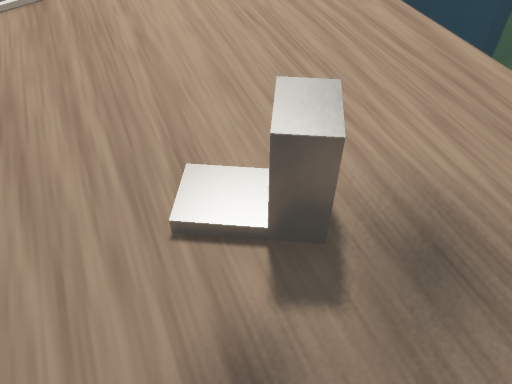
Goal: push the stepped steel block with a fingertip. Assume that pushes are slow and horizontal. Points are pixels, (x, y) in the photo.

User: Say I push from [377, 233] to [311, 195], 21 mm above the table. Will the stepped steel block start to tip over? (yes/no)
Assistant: no
